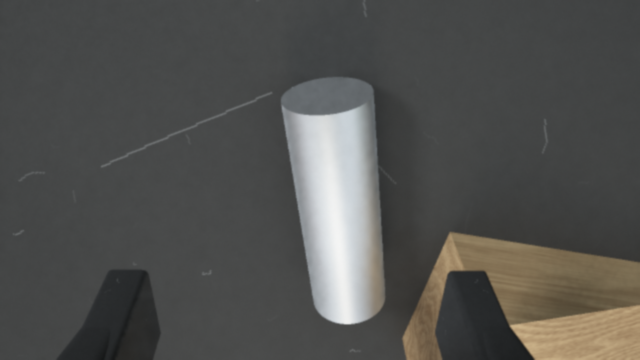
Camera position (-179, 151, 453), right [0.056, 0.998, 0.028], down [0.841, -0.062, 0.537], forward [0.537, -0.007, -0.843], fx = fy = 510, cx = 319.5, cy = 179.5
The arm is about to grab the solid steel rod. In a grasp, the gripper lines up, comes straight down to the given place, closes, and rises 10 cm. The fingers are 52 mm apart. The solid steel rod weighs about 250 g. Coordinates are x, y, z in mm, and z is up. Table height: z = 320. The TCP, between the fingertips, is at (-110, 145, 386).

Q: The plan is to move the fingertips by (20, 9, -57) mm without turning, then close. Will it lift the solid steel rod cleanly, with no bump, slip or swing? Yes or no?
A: Yes

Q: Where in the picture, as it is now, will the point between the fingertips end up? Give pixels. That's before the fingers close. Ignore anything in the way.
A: (336, 206)

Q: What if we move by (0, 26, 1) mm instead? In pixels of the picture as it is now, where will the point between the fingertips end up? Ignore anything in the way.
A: (442, 297)

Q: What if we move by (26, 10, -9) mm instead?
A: (352, 353)

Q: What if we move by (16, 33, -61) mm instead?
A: (412, 185)

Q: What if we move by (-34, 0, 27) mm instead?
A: (271, 264)
